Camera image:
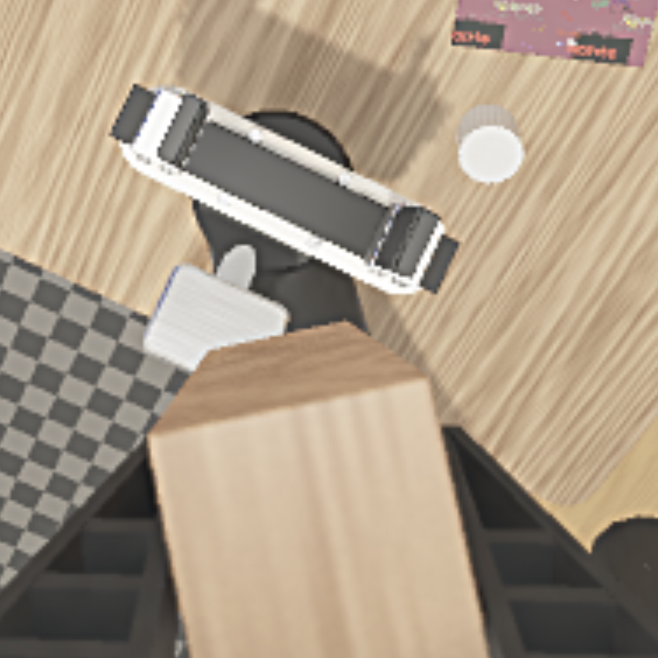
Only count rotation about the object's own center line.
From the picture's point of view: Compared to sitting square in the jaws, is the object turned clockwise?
no
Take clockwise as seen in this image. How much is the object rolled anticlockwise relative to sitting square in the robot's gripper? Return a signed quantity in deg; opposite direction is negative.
13
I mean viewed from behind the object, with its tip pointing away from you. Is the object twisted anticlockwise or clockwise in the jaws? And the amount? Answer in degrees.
anticlockwise, 13°
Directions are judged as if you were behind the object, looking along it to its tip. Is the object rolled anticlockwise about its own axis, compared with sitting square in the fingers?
yes
